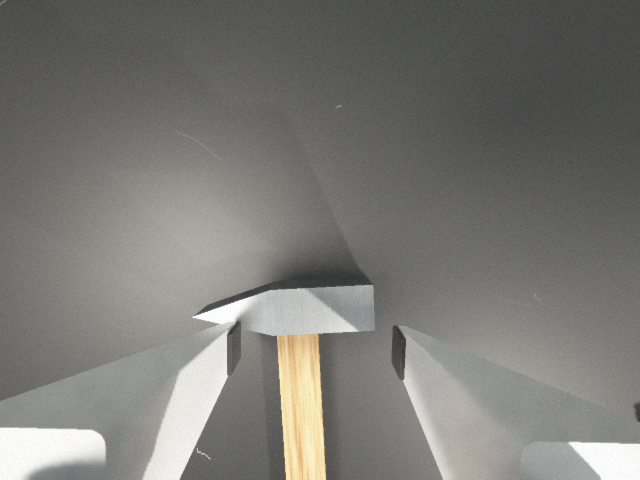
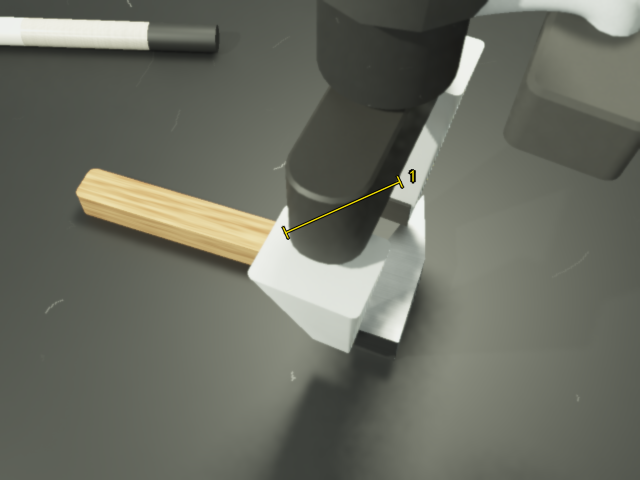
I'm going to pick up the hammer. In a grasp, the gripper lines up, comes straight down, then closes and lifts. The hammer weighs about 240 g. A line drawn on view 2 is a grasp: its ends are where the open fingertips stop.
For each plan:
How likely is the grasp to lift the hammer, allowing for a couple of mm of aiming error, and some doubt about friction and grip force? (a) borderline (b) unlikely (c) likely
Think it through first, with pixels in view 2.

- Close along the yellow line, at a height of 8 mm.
Open fingertips: (285, 232) and (399, 181)
Way in: a finger hits the hammer at (284, 224).
Answer: b
